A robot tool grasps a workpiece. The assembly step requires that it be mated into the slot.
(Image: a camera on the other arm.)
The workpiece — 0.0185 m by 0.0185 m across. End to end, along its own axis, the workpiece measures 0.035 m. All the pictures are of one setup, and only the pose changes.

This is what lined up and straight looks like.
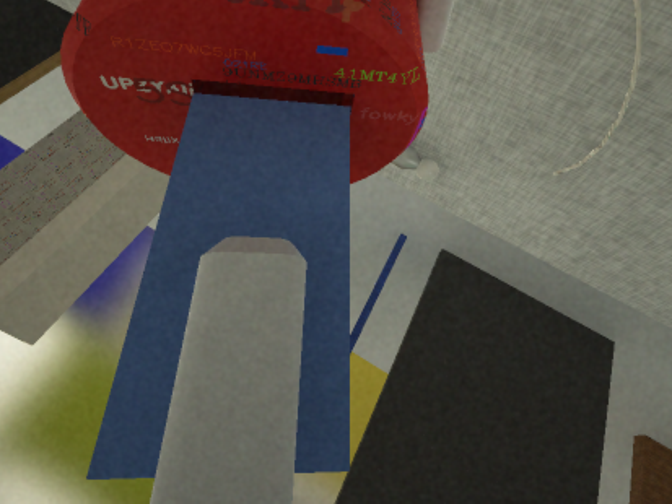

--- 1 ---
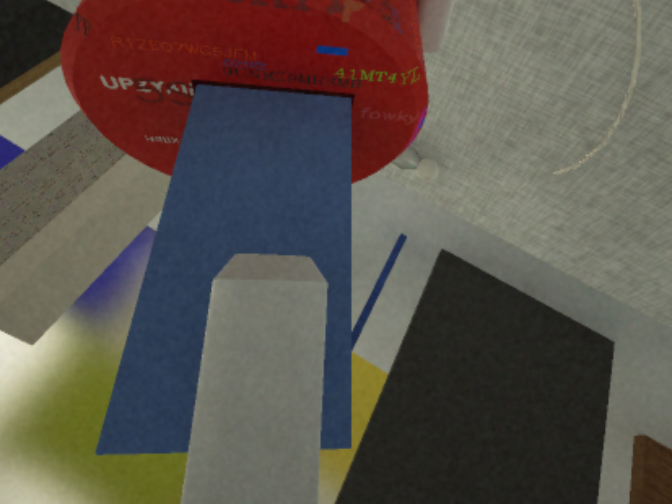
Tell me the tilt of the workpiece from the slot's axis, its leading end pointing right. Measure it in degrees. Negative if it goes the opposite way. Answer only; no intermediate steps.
0

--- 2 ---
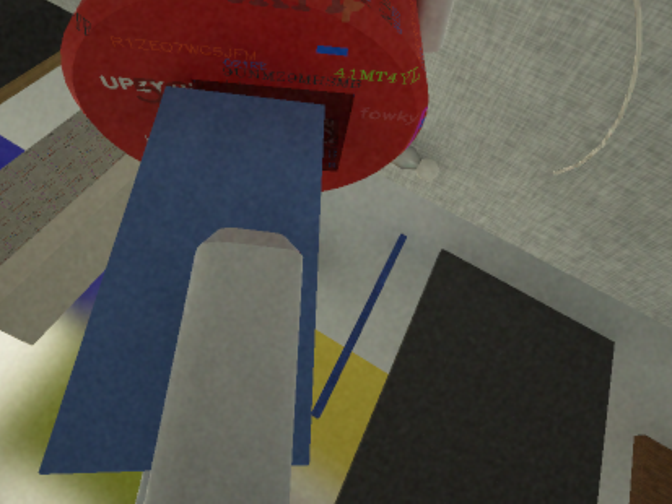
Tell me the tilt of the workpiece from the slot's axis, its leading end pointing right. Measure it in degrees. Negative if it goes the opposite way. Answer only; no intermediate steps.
0

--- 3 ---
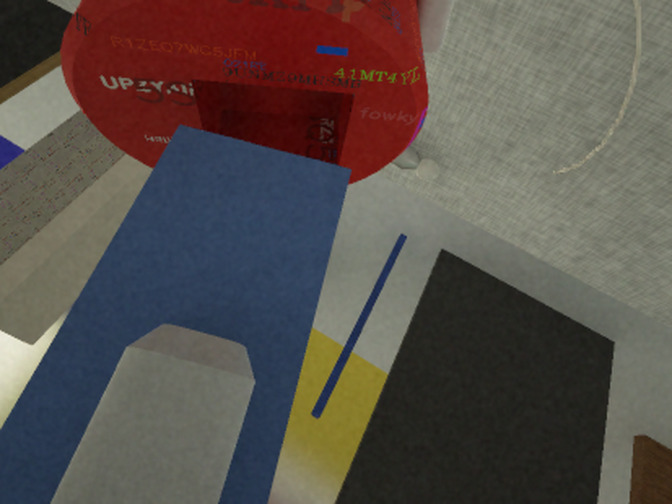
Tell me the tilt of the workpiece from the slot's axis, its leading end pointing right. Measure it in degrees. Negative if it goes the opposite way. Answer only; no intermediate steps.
12

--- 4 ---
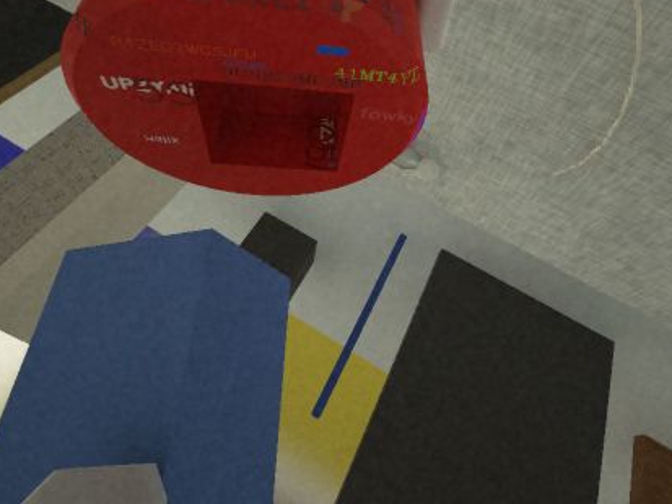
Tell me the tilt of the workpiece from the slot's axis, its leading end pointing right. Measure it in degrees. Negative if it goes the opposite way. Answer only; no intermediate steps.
0

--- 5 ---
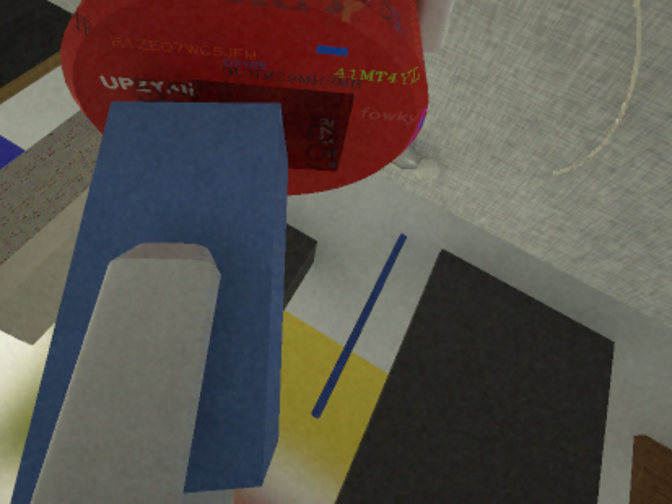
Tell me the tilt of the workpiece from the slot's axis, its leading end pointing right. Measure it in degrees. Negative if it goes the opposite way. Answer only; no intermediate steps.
-4

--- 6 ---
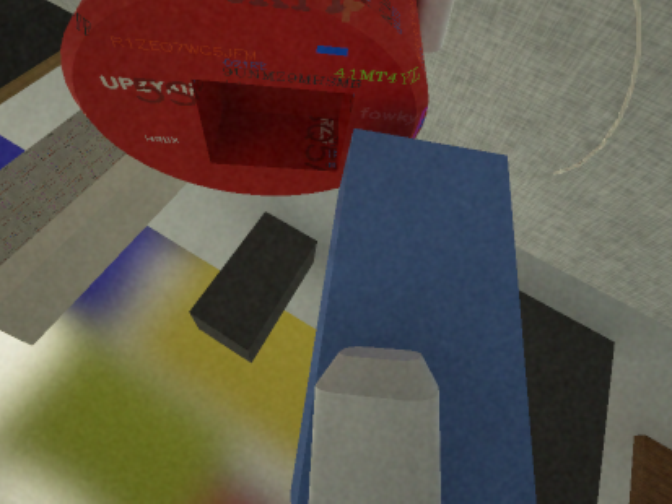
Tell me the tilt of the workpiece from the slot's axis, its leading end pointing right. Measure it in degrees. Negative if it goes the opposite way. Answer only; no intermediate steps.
7

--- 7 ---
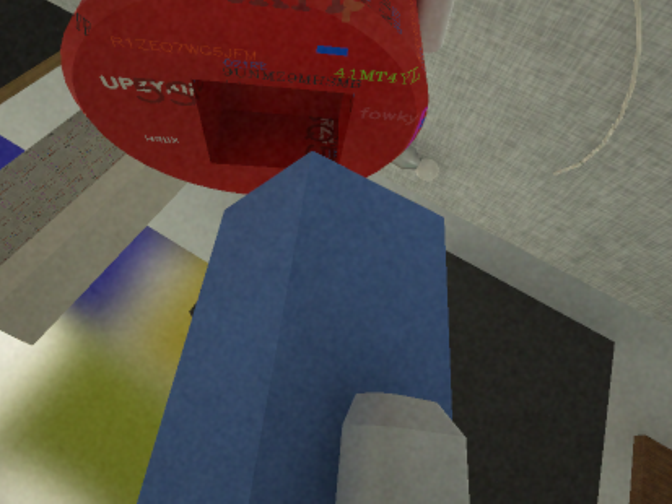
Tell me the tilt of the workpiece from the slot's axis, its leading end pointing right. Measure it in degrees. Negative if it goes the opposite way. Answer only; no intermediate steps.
6
